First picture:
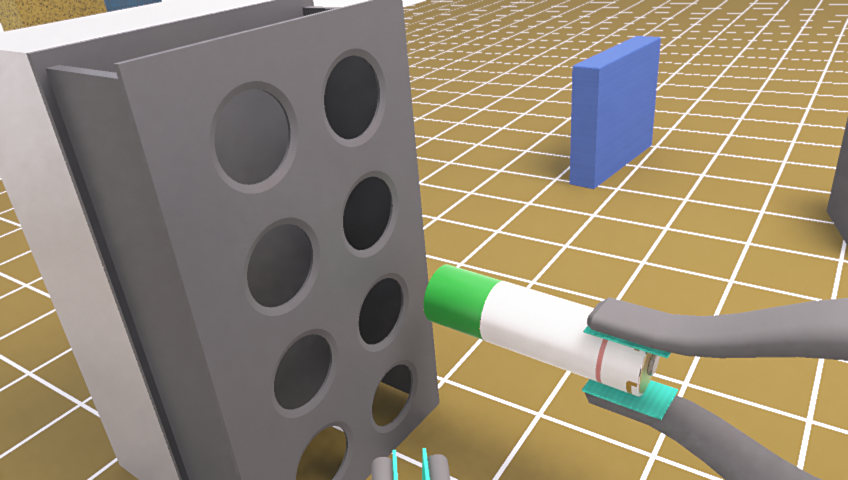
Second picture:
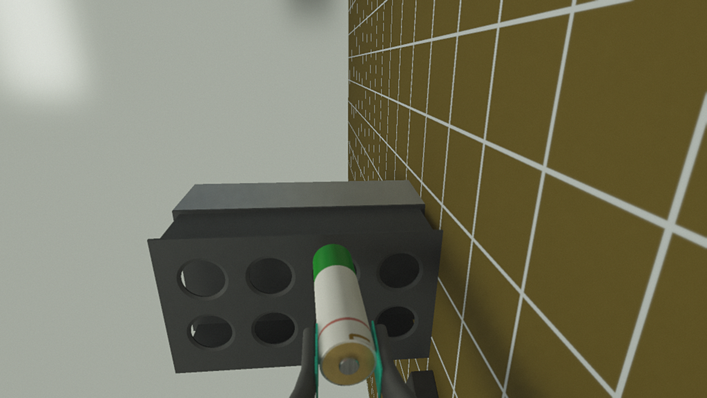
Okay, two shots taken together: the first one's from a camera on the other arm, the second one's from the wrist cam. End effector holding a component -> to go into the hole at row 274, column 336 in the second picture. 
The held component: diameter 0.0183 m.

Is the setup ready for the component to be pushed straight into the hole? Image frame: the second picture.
Not yet. Tilt the component's back end 2° to the left, pivoting on its tip. Shift the component 1.3 mm to the right and 14.6 mm further from the camera. Then push it straight in.
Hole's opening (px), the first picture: (383, 312)
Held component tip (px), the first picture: (439, 292)
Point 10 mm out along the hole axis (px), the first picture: (410, 321)
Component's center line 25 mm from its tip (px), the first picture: (511, 316)
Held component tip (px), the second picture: (332, 261)
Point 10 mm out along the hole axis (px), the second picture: (337, 285)
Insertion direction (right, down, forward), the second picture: [-0.09, -0.37, 0.92]
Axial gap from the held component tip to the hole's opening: 10.6 mm
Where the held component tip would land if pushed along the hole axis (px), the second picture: (331, 249)
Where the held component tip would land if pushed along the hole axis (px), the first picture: (411, 284)
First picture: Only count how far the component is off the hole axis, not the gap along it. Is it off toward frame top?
Yes
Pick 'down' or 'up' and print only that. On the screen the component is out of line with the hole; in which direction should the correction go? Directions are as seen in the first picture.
down
